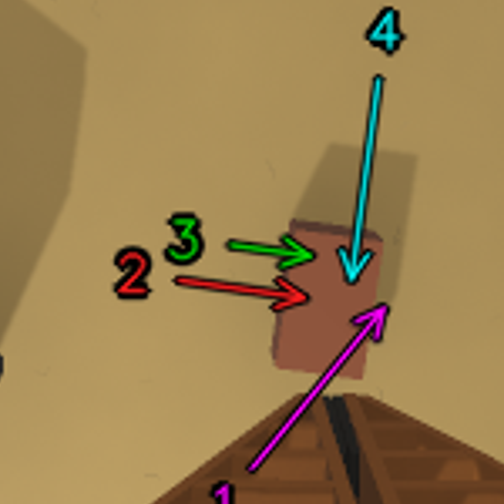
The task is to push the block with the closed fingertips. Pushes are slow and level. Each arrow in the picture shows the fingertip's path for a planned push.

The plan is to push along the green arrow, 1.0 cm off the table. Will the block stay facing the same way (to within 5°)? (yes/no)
no
